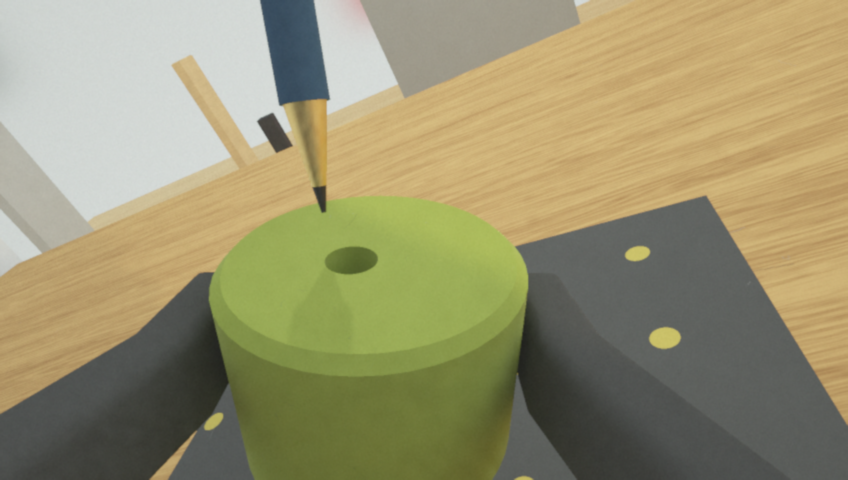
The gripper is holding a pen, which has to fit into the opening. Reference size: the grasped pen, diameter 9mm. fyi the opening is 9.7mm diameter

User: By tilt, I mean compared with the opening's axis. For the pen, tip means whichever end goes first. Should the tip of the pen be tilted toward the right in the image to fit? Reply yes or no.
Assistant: no
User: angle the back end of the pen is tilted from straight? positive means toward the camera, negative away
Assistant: -19°
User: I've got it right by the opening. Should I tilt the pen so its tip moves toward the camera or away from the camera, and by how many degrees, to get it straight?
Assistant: Tip away from the camera, 19°
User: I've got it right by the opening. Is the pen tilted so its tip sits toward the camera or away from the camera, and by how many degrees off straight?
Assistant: Tip toward the camera, 19°
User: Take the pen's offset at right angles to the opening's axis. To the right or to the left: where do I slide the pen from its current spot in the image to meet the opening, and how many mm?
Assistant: To the right, 4 mm
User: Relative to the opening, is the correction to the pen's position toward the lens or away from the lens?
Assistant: Toward the lens
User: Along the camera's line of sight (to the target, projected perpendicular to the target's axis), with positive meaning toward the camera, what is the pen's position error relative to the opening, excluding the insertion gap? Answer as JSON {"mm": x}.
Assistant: {"mm": -7}
